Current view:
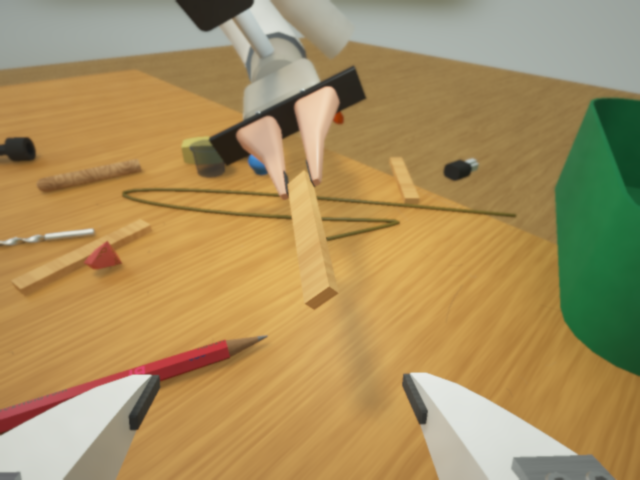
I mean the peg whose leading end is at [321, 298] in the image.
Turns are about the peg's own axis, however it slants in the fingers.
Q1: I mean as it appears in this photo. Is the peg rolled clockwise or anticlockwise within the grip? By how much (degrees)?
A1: 17° anticlockwise

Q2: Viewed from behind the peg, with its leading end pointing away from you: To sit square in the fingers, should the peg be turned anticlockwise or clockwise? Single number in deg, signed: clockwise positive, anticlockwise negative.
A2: -17

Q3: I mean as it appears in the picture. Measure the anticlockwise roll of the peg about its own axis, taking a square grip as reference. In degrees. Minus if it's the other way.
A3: 17
